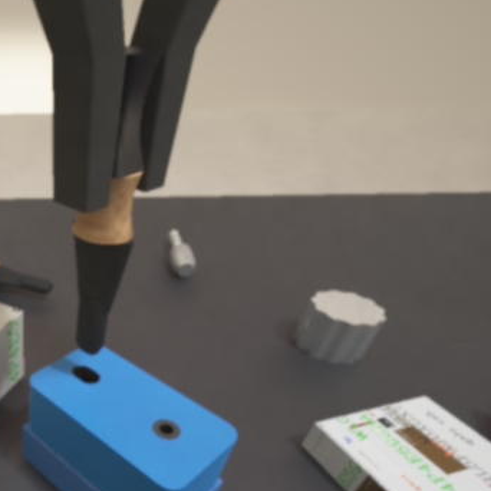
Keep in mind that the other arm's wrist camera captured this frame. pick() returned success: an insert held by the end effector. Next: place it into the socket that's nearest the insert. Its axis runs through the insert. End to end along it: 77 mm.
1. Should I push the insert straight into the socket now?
Yes. It's lined up and straight, so slide it straight in.
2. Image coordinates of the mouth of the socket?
[85, 374]
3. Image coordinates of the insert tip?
[88, 349]
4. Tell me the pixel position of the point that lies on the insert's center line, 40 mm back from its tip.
[102, 225]
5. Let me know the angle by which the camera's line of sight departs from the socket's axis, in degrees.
50°
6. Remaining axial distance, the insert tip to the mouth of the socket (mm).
10.5 mm
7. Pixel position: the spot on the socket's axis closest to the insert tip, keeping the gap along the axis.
[88, 349]
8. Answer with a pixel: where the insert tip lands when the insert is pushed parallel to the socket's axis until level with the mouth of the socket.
[85, 374]
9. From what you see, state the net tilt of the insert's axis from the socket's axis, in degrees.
0°
